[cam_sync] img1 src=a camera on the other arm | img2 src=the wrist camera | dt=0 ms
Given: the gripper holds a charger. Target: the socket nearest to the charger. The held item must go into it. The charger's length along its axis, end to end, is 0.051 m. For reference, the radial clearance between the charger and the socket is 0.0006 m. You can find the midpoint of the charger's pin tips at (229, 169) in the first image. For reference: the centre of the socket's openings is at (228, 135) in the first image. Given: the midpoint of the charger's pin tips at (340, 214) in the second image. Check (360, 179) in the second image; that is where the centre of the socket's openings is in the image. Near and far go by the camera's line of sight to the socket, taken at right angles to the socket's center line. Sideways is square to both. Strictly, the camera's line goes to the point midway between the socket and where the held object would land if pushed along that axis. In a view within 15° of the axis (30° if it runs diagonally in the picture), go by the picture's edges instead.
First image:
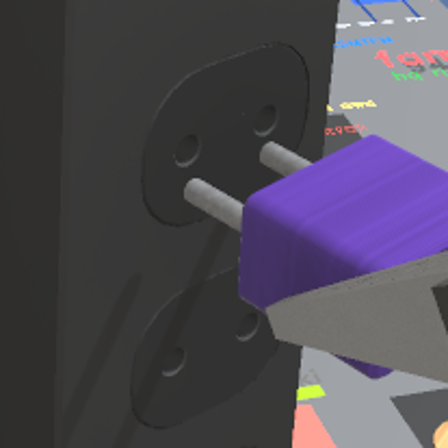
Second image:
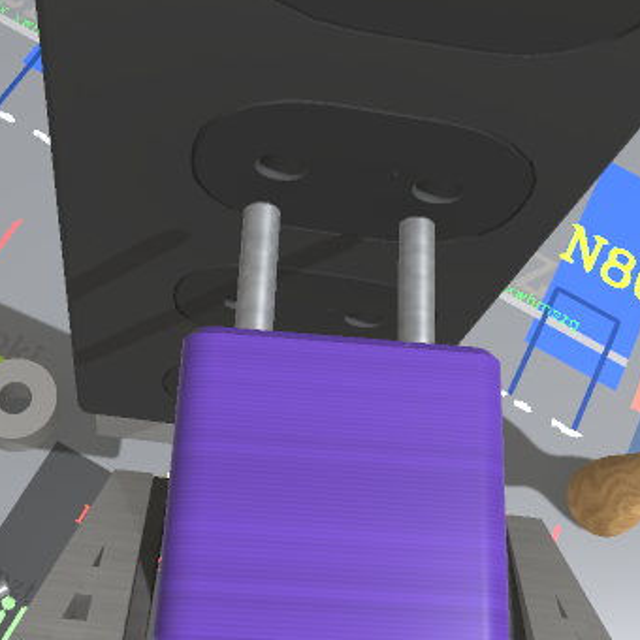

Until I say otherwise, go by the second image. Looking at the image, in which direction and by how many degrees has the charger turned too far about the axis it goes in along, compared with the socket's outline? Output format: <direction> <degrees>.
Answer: counterclockwise 2
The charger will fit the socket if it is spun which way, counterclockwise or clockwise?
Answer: clockwise
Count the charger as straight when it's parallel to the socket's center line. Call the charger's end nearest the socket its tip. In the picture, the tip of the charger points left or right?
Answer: left
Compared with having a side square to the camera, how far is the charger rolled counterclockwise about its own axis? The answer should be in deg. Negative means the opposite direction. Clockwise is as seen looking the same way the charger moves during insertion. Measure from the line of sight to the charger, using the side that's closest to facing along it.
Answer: -7
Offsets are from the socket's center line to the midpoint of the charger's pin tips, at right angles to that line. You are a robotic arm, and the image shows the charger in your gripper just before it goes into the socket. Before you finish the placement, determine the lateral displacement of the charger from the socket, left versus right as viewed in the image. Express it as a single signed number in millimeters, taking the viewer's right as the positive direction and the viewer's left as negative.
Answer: -2 mm
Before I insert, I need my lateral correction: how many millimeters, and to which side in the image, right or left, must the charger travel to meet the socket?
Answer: 2 mm, right
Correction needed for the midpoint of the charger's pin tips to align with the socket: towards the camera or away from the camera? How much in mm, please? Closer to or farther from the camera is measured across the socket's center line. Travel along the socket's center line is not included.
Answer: towards, 5 mm
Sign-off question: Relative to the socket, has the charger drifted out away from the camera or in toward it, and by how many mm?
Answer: Out away from the camera, 5 mm
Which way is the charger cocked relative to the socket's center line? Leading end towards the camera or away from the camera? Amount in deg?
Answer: 0°
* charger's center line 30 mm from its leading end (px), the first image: (353, 240)
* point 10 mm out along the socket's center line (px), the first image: (266, 157)
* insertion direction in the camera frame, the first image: [-0.68, -0.41, 0.61]
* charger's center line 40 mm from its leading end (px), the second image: (327, 555)
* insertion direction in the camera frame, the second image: [0.08, -0.88, 0.46]
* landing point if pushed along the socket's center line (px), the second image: (341, 198)
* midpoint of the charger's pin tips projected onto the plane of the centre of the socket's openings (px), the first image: (220, 164)
